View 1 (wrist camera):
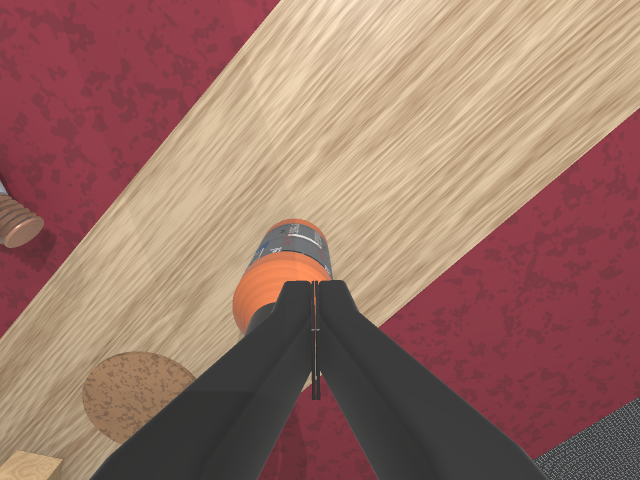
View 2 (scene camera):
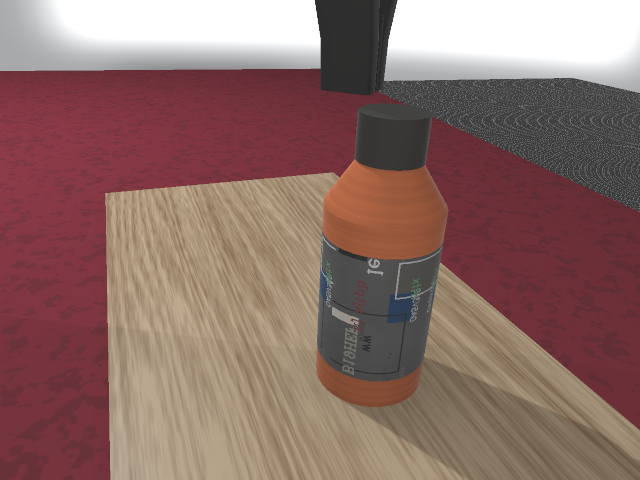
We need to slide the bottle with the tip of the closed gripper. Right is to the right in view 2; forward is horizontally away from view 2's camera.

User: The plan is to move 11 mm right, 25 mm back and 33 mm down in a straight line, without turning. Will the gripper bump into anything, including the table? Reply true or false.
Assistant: true
